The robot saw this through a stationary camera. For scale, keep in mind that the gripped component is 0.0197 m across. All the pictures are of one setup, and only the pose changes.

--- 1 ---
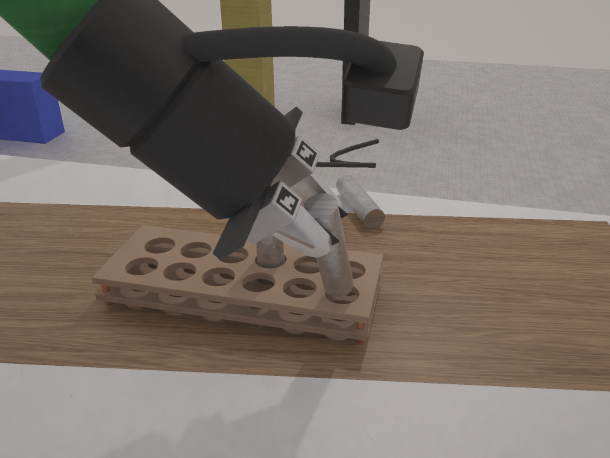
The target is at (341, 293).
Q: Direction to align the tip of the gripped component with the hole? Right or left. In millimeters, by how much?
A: 2.3 mm right

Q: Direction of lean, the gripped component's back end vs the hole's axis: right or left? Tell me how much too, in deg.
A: 9° left

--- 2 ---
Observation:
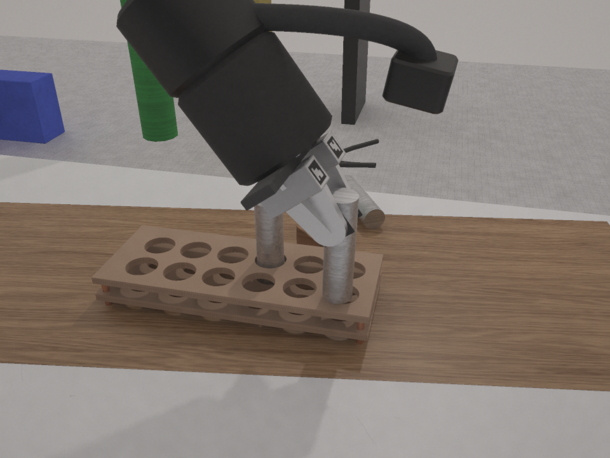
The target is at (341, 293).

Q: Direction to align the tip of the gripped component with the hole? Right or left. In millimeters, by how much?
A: 3.2 mm right

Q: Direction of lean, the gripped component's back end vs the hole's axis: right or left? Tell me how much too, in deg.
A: 1° right

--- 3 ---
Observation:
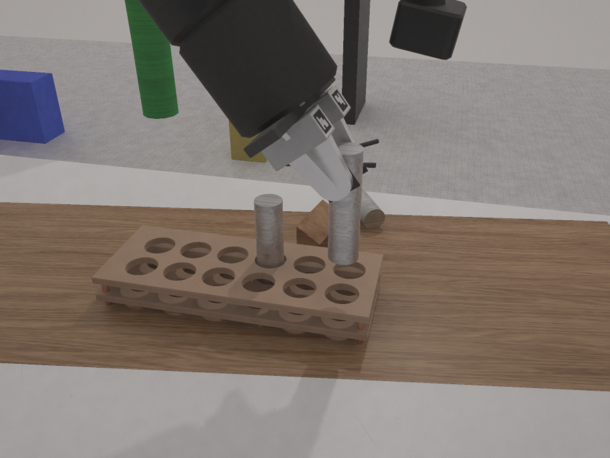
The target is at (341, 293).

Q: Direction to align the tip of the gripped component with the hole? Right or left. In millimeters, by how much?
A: 0.0 mm

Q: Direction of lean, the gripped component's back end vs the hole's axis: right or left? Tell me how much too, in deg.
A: 0°

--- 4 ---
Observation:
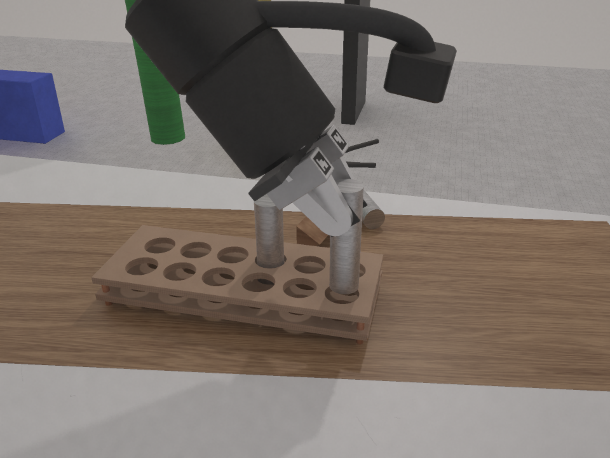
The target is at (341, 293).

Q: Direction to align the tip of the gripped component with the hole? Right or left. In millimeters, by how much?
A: 1.2 mm left

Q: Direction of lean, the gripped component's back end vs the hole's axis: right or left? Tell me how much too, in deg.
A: 0°

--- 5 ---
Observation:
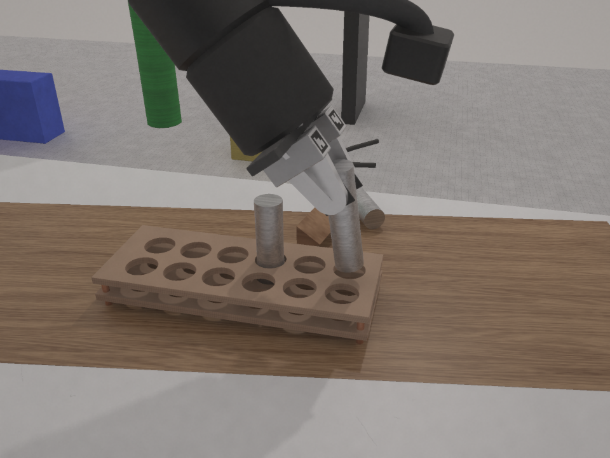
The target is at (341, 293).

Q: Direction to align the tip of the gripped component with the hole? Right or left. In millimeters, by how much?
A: 4.3 mm left

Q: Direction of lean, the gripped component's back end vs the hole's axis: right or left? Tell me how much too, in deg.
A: 8° left

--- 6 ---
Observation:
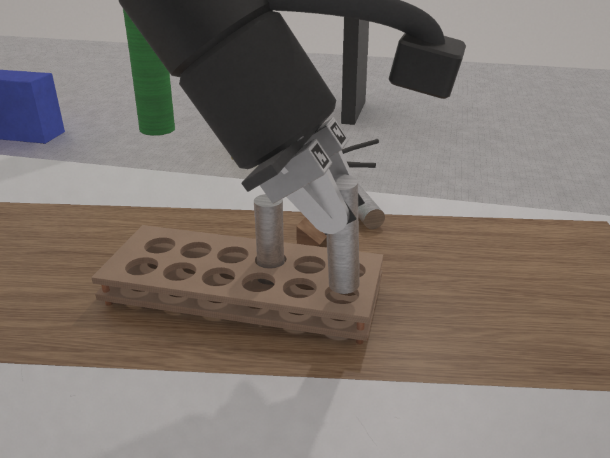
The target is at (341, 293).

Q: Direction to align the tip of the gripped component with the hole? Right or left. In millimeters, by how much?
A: 1.3 mm left

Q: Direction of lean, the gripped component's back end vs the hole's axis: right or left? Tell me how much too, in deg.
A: 3° left

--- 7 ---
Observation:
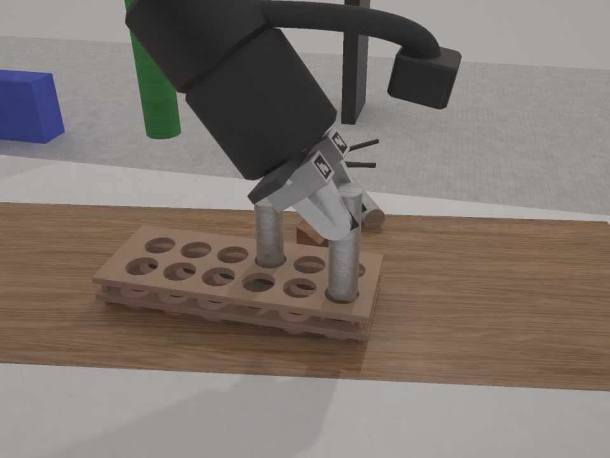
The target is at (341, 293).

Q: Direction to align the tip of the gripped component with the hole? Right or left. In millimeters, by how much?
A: 0.5 mm left

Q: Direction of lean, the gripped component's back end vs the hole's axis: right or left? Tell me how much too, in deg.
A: 0°

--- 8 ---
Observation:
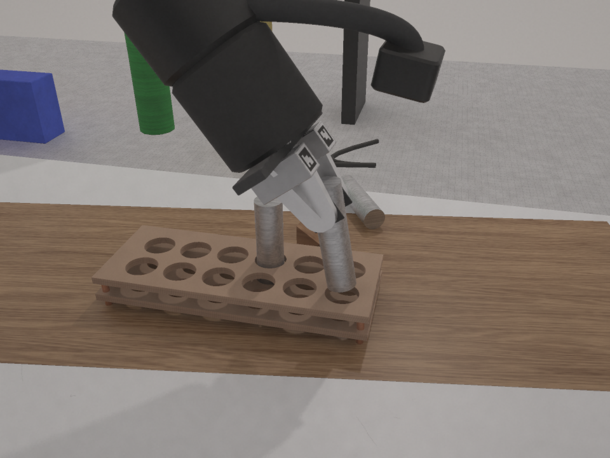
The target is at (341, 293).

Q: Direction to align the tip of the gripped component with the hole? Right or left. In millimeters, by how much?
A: 0.4 mm right

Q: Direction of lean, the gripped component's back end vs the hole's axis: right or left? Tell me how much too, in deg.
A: 9° left
